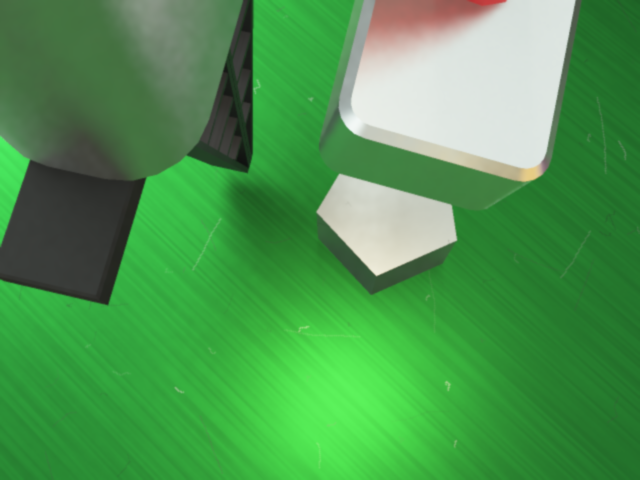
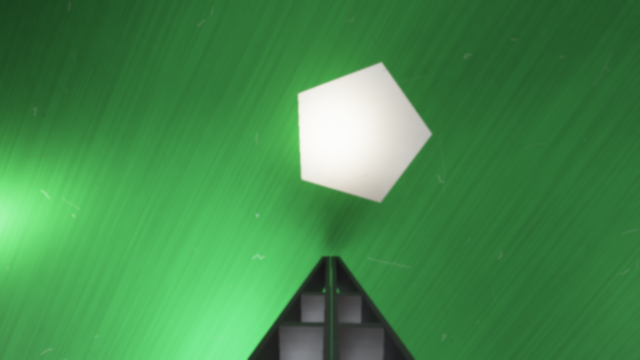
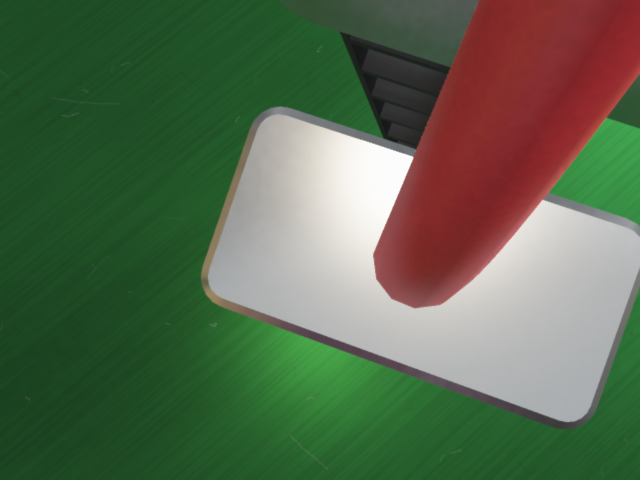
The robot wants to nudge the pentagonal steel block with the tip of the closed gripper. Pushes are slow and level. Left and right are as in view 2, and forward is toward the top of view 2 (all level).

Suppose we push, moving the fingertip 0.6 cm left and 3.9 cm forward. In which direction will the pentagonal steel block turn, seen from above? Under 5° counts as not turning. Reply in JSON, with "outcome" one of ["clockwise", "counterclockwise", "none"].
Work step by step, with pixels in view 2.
The push goes from (330, 270) to (313, 162).
In view 2, it goes mostly up.
The center of mass is at (354, 135).
The push's line passes left of the center of mass.
Pushing up, left of the center of mass, turns it clockwise.
Answer: {"outcome": "clockwise"}
